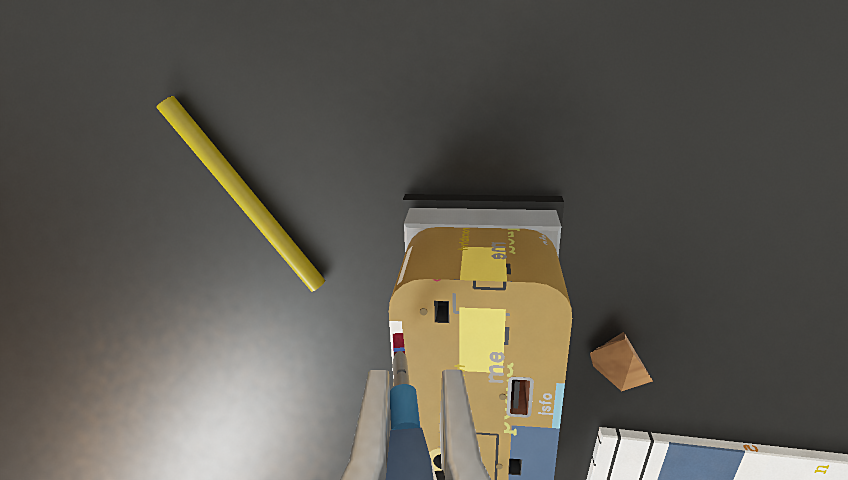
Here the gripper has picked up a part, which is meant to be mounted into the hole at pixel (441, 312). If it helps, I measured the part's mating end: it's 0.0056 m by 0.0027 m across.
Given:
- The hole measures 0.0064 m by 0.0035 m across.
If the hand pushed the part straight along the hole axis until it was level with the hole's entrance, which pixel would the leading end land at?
(401, 328)
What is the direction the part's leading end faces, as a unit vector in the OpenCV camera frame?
[-0.10, -0.56, 0.82]
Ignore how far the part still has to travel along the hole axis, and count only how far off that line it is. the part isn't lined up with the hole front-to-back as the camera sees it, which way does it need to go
forward, toward the camera
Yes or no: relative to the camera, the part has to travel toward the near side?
Yes
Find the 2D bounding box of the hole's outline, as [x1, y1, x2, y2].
[434, 301, 448, 322]
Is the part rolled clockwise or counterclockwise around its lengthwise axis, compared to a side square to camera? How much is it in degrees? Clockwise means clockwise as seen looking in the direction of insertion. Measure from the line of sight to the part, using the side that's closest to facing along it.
Clockwise, 2 deg
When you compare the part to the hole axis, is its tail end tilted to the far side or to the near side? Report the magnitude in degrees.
Far side, 7 deg
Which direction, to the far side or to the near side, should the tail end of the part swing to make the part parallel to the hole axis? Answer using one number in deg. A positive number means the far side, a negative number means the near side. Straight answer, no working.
-7
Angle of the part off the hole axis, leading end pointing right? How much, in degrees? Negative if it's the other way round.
-14
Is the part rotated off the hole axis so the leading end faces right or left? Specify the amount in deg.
Left, 14 deg
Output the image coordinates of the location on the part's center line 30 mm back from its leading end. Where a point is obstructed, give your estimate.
(406, 444)
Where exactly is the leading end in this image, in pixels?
(398, 340)
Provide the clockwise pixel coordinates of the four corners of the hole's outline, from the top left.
(434, 301), (448, 301), (448, 322), (435, 322)
